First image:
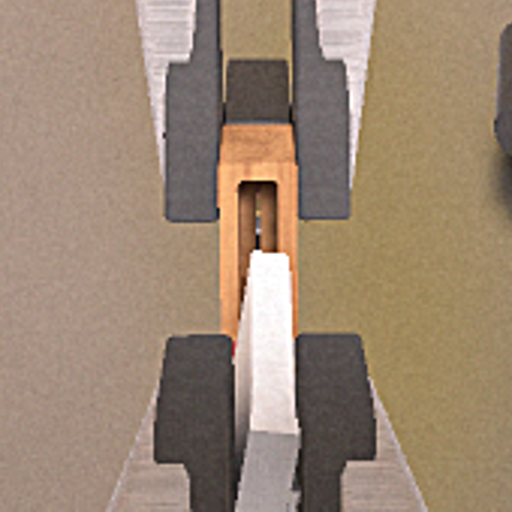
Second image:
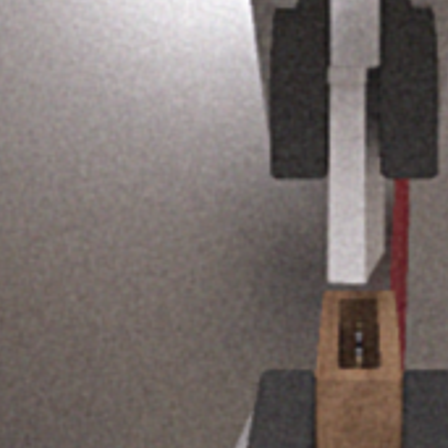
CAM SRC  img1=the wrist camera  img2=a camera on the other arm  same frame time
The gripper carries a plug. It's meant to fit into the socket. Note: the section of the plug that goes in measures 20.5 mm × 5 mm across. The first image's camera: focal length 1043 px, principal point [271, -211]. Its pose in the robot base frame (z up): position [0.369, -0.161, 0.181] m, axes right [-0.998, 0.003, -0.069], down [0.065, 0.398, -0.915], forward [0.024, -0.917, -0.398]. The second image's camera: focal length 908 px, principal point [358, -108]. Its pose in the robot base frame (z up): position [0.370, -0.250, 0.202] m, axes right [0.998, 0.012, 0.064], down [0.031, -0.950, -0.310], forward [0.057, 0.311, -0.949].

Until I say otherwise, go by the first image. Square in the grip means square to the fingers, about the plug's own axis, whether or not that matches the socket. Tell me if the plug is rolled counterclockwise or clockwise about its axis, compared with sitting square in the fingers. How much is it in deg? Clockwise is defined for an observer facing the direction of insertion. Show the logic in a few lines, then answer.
Across its leading end, its midline runs from [241, 314] to [278, 318]
Square in the fingers, that would run from [240, 316] to [278, 316]
So it's rolled about 9° clockwise
=> Clockwise, 9°
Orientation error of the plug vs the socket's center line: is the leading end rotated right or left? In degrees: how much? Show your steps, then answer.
Leading end at [259, 316]
20 mm back along its center line: [260, 446]
If it were straight, that would be at [260, 423]
The difference has a component of 0.0 px right
At about 8.71 px/mm, that's 0.0 / 8.71 = 0.0 mm
Its tail end leans asin(0.0 / 20) = 0° that way
=> 0°
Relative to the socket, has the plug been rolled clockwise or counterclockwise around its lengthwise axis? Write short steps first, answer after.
Across its leading end, its midline runs from [241, 314] to [278, 318]
Matched to the socket, that would run from [240, 316] to [278, 316]
So it's rolled about 9° clockwise
=> Clockwise
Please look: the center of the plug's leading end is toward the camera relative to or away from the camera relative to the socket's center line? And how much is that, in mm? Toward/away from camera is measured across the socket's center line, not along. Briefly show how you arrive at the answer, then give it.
The first image: leading end at [259, 316], socket at [258, 253]
The second image: leading end at [358, 266], socket at [358, 330]
Let g be the gap along the axis, d the offset away from the first image's camera, and s the offset to the right in the first image
s ≈ 0.1 mm
In the first image it looks 7.7 mm out along the axis: 0.51 g + 0.86 d = 7.7
In the second image it looks 8.3 mm out along the axis: 0.91 g + 0.42 d = 8.3
Solving: g = 6.9 mm, d = 4.9 mm
=> Away, 4.9 mm
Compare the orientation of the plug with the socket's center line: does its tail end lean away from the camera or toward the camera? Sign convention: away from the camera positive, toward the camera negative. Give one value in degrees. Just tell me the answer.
8
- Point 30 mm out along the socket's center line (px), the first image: [258, 403]
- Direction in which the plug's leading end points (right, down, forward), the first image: [-0.01, -0.26, 0.97]
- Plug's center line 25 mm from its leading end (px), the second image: [358, 89]
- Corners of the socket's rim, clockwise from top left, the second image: [339, 298], [377, 298], [381, 369], [336, 369]
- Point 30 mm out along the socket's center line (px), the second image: [358, 113]
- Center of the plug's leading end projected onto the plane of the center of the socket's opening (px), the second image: [358, 315]
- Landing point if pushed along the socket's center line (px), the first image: [259, 285]
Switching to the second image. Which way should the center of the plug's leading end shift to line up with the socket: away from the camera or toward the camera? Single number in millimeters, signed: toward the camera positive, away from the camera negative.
4.9
